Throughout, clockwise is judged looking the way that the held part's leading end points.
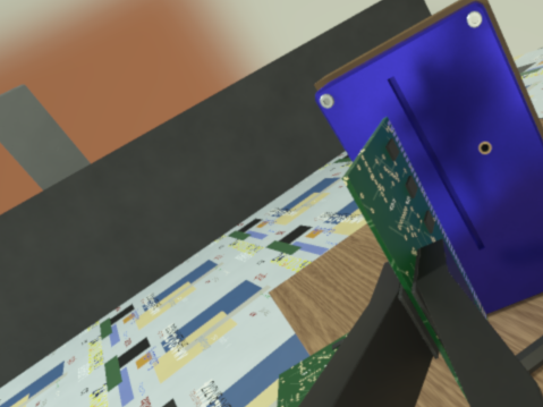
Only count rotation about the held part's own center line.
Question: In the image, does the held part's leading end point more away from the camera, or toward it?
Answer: away
